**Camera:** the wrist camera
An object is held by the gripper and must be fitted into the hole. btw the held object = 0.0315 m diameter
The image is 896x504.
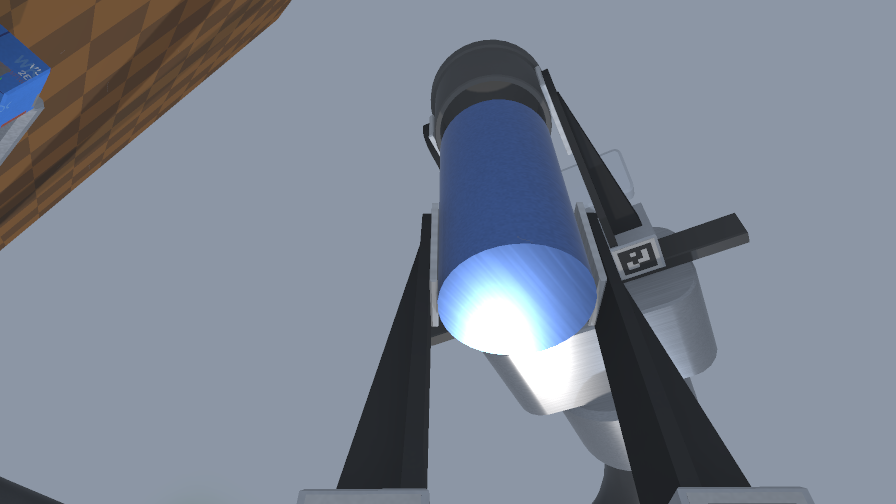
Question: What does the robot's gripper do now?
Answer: It's lined up and straight, so guide it straight in.
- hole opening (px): (493, 131)
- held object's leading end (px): (495, 151)
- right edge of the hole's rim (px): (546, 123)
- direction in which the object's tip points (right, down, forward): [0.00, -0.65, 0.76]
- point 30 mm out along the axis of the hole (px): (500, 188)
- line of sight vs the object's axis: 30 deg
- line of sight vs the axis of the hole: 29 deg
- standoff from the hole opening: 12 mm
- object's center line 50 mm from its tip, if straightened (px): (511, 272)
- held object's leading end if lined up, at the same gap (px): (495, 152)
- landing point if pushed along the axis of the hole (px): (493, 131)
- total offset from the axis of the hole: 0 mm
